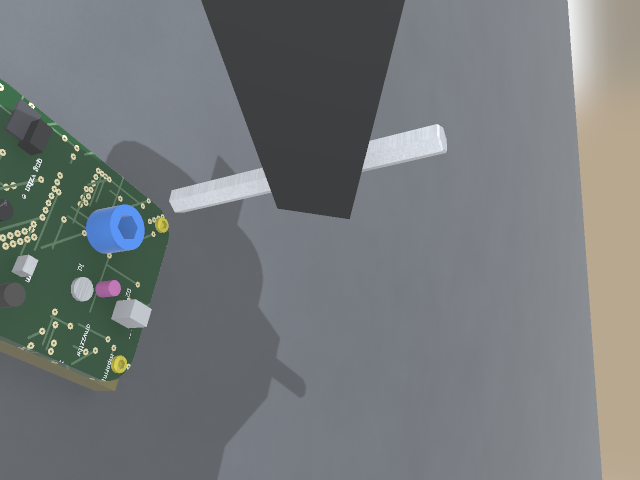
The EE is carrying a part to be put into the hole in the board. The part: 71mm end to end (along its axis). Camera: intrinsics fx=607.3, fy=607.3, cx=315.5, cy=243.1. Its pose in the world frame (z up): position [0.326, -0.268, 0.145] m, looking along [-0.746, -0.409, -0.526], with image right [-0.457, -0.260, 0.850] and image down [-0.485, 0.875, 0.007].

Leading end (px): (176, 201)
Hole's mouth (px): (127, 227)
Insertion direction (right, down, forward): [-0.88, 0.11, 0.46]
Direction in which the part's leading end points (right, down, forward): [-0.88, 0.16, 0.44]
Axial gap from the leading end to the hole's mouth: 0.0166 m
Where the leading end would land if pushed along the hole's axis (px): (129, 210)
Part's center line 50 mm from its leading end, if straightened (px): (350, 168)
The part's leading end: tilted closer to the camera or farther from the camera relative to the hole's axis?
Closer
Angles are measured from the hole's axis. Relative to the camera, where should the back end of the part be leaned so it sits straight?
Toward the camera
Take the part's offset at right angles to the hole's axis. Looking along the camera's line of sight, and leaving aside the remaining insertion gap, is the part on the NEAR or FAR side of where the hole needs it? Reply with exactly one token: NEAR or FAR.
FAR
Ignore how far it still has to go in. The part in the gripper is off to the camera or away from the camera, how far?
Away from the camera, 1.8 mm.
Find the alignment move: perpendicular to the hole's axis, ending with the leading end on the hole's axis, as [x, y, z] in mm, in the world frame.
[-1.3, 4.4, 0.6]
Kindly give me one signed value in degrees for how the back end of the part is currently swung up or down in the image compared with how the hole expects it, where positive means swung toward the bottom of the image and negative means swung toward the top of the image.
-2°
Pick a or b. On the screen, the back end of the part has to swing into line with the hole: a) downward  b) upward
a
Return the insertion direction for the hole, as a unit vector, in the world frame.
[0.00, 0.14, -0.99]
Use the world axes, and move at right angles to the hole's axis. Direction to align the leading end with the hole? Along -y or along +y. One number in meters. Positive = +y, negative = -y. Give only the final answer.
0.0044
